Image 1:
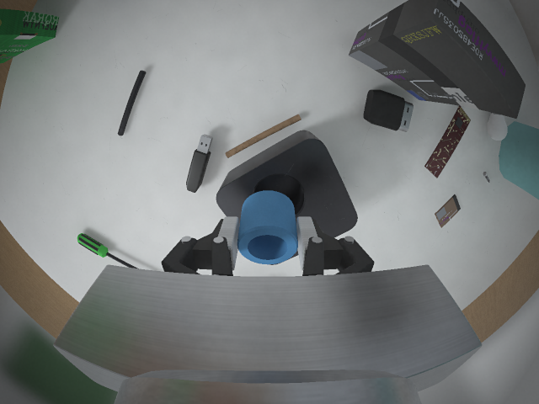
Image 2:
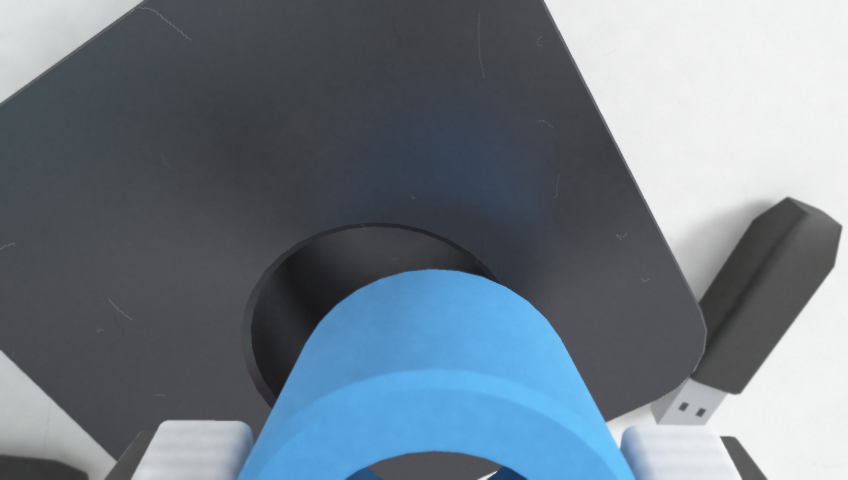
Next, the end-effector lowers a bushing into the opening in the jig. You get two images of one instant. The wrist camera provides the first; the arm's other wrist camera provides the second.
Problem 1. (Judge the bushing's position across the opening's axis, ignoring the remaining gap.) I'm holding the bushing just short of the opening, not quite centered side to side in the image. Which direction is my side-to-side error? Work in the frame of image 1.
Leftward.
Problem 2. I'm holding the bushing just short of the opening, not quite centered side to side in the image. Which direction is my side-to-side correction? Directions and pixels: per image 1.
Rightward.
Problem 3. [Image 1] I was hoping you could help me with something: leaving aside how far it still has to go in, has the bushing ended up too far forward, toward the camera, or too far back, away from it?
back
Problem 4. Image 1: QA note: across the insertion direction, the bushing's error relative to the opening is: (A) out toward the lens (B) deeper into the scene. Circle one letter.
B
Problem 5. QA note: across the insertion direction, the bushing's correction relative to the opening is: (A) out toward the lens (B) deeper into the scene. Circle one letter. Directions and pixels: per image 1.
A
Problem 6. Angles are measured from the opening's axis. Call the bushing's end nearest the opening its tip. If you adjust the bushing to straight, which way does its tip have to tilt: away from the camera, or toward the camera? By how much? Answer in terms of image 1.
Away from the camera, 14 degrees
